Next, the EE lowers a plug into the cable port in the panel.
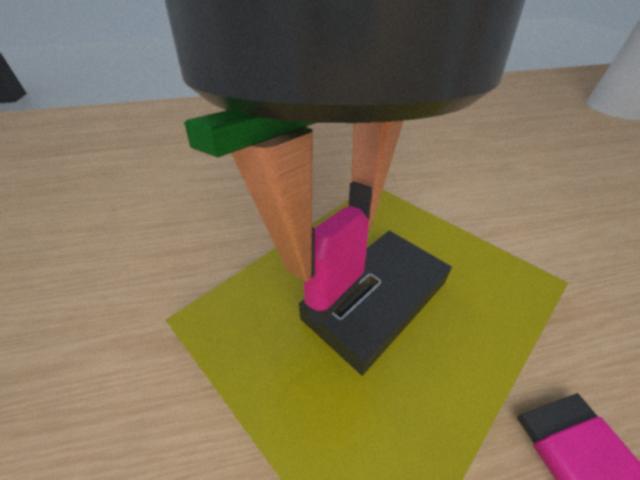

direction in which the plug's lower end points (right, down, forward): [0.00, 0.81, 0.58]

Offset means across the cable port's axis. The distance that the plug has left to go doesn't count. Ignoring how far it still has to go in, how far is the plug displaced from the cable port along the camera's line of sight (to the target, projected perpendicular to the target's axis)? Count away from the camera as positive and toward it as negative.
-16.7 mm

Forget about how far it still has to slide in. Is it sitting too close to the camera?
Yes
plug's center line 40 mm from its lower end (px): (338, 226)
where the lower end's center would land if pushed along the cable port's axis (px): (334, 321)
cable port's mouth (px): (356, 295)

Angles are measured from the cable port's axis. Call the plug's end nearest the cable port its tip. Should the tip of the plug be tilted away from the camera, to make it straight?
Yes

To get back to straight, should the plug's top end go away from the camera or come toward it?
Toward
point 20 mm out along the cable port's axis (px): (359, 270)
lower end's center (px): (335, 301)
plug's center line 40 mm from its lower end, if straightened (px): (338, 236)

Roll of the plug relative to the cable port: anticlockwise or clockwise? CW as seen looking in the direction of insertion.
anticlockwise

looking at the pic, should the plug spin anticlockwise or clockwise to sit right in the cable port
clockwise
